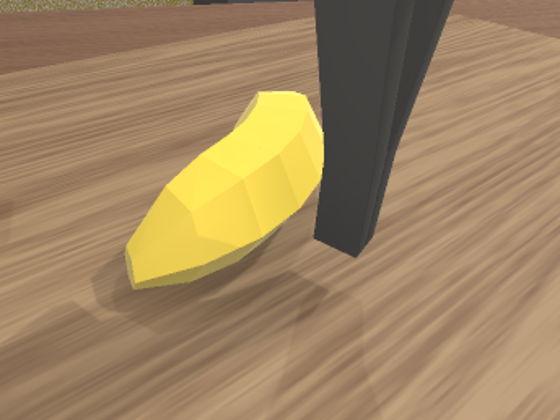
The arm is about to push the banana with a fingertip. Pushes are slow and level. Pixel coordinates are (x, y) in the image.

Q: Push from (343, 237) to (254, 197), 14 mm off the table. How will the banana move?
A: It slides, and turns clockwise by about 15° (seen from above).
